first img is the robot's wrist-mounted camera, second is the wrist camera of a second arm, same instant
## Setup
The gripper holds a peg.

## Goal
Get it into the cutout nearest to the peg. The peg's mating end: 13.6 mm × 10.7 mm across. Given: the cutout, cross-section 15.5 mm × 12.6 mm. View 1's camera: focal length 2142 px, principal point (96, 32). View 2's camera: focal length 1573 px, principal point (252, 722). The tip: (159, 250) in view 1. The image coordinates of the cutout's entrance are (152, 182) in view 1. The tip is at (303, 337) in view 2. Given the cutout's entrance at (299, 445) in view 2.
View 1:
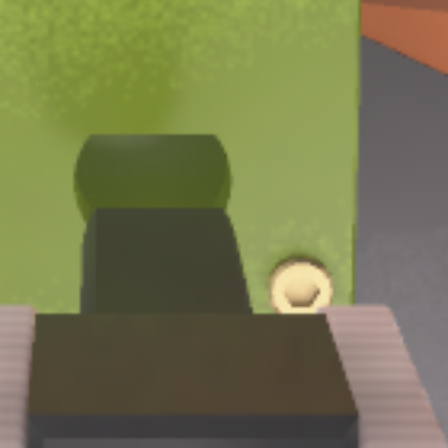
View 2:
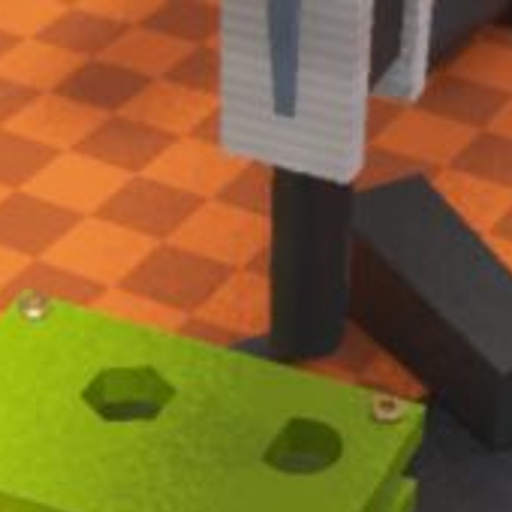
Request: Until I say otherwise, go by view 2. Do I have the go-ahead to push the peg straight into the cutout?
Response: Yes. It's lined up and straight, so slide it straight in.
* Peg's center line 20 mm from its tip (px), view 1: (166, 324)
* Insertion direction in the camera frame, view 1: [0.00, -0.19, 0.98]
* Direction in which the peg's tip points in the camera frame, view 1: [0.00, -0.19, 0.98]
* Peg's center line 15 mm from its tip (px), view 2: (307, 258)
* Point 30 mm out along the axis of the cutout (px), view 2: (305, 301)
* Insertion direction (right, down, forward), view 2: [-0.01, 0.64, 0.76]
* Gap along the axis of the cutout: 23.0 mm
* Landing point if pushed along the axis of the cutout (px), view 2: (299, 445)
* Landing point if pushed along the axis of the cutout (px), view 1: (152, 182)
